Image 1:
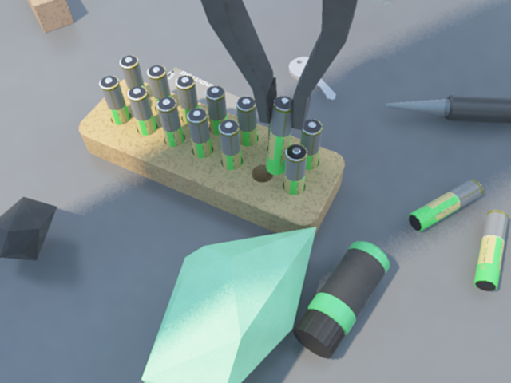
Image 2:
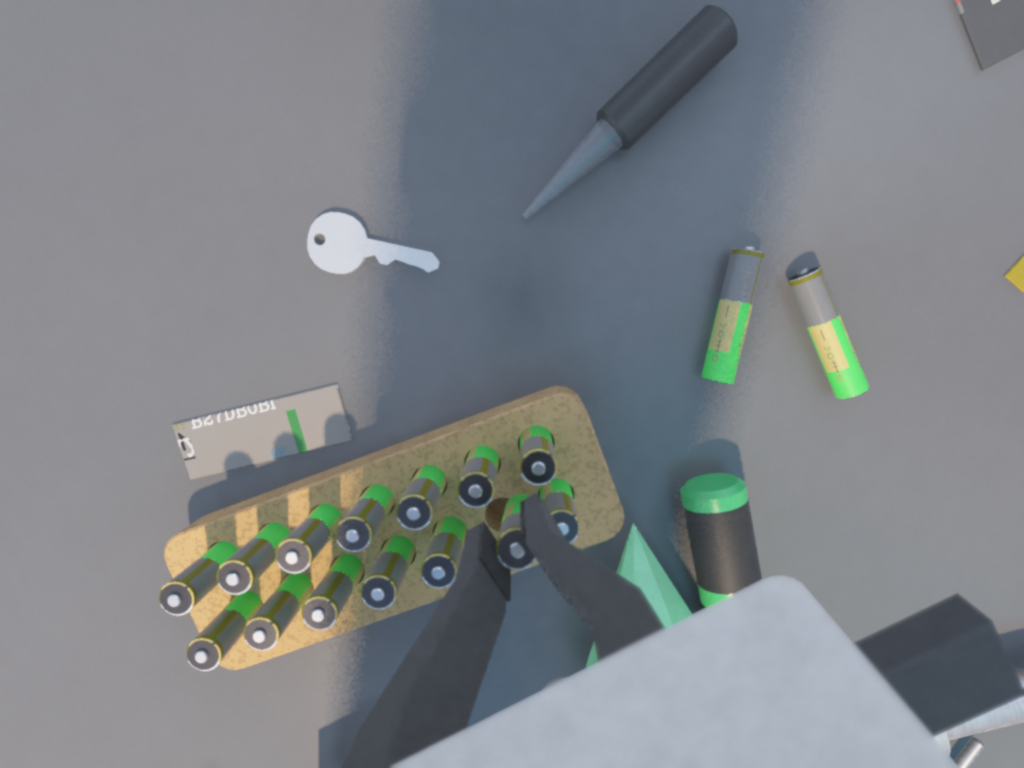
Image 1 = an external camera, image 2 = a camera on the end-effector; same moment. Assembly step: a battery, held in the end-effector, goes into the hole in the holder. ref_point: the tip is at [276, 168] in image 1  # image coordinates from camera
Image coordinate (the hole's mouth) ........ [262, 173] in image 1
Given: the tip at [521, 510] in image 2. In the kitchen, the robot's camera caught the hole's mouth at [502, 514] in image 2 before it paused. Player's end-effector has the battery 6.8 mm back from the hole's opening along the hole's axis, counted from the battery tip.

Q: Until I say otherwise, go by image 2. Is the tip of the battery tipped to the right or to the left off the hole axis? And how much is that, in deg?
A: 2 degrees right
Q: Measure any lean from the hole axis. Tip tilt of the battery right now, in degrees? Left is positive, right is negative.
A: -2°
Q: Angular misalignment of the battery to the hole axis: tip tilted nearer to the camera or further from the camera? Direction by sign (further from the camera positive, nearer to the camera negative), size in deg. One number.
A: 7
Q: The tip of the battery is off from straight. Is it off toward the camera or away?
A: away
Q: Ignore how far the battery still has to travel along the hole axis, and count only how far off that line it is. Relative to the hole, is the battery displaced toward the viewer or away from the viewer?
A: Toward the viewer
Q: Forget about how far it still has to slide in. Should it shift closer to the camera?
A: No
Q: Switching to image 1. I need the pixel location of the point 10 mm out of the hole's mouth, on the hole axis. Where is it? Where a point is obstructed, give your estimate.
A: [262, 161]
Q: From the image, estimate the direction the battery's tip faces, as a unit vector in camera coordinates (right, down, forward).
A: [-0.06, 0.65, 0.75]
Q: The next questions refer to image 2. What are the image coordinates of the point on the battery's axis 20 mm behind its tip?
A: [519, 525]
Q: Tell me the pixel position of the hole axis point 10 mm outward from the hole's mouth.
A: [501, 526]
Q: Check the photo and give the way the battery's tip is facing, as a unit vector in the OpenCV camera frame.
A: [0.04, -0.01, 1.00]
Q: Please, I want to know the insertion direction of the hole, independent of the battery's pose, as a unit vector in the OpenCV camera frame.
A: [0.02, -0.14, 0.99]
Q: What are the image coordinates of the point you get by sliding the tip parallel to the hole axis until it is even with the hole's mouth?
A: [521, 502]
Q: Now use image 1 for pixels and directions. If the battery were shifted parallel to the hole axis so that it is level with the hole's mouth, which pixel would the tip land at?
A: [275, 176]
